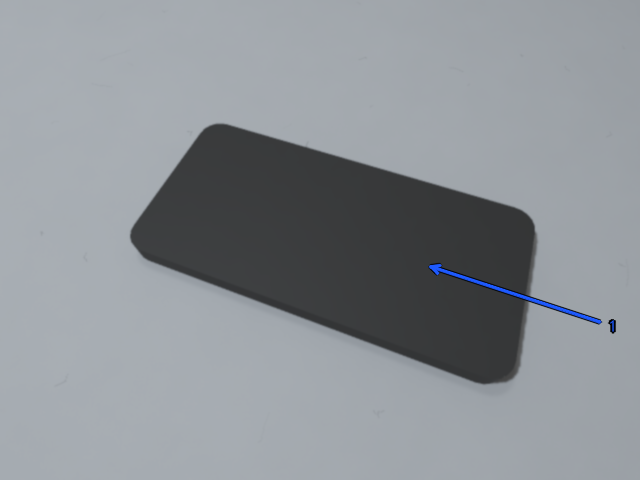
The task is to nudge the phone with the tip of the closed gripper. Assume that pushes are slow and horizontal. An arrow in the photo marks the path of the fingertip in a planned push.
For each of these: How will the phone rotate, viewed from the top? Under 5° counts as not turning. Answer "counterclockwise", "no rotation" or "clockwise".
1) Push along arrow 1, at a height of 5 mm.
no rotation
